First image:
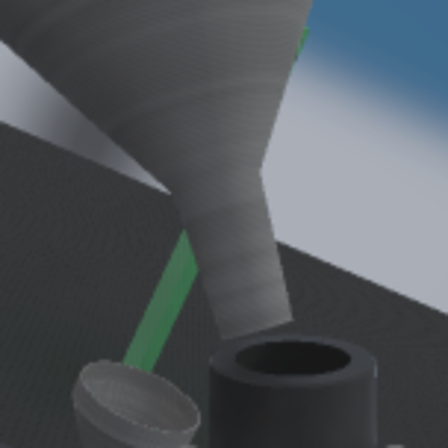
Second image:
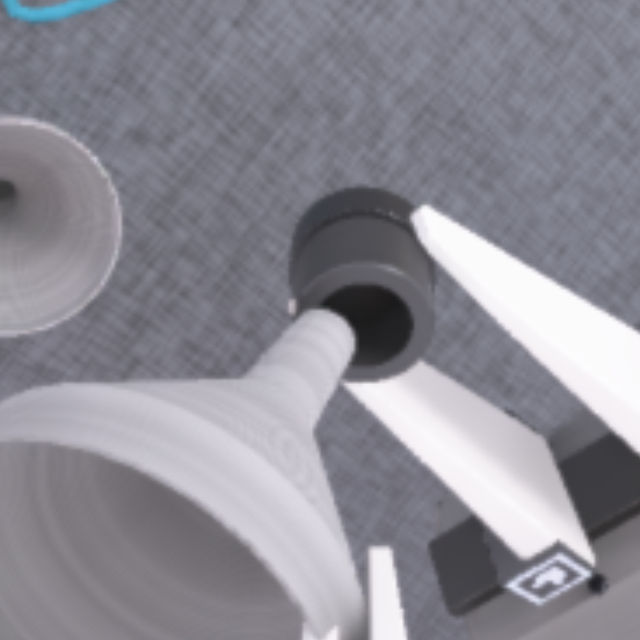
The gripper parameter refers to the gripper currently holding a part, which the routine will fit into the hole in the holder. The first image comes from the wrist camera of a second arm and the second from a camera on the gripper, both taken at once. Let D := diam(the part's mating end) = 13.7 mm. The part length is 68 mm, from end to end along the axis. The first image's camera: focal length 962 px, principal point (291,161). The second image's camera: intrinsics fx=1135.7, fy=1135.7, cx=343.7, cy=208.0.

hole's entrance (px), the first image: (293,357)
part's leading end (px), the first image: (257,329)
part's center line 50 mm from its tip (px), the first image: (170,16)
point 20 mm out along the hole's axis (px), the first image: (295,221)
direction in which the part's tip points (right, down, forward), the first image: [0.27, 0.95, -0.12]
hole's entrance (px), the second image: (363,325)
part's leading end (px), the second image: (324,337)
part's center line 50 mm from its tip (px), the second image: (182,537)
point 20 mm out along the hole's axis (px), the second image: (365,395)
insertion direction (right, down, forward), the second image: [0.00, -0.44, 0.90]
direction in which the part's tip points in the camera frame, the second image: [0.36, -0.43, 0.83]
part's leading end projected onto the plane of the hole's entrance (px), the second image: (324,328)
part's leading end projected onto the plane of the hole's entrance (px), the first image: (257,349)
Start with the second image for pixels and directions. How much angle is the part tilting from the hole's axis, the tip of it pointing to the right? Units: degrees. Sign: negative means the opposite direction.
21
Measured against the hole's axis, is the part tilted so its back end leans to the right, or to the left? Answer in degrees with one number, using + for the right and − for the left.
-21
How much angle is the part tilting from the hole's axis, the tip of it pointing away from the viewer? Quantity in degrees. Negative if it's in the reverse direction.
-1
